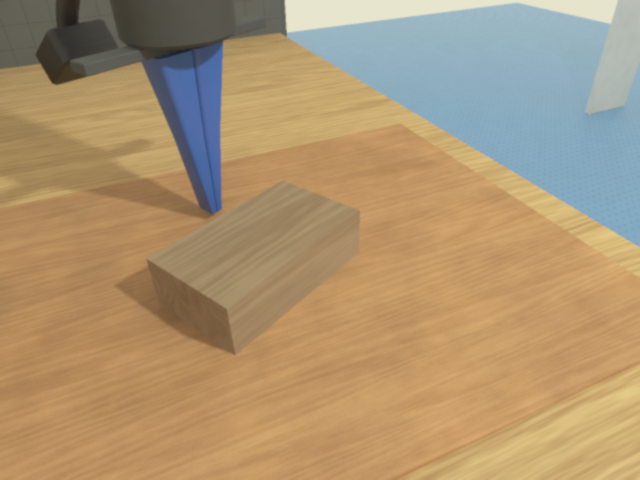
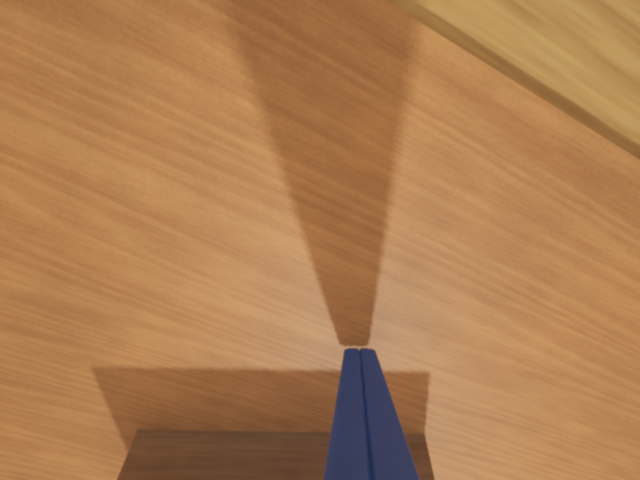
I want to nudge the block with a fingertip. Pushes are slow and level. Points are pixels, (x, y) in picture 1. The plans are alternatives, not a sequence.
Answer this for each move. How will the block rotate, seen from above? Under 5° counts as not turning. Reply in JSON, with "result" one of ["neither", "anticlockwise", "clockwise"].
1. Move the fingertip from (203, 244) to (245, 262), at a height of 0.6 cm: {"result": "neither"}
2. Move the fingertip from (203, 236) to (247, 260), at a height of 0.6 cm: {"result": "neither"}
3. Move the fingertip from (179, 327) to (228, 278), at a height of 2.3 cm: {"result": "neither"}
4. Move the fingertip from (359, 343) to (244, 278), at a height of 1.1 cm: {"result": "clockwise"}
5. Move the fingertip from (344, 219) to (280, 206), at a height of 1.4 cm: {"result": "anticlockwise"}
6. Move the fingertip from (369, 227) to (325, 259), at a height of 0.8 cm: {"result": "clockwise"}
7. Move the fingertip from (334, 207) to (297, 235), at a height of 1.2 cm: {"result": "neither"}
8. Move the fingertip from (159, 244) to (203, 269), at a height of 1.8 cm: {"result": "anticlockwise"}
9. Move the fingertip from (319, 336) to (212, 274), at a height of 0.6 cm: {"result": "clockwise"}
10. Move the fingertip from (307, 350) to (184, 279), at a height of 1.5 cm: {"result": "clockwise"}
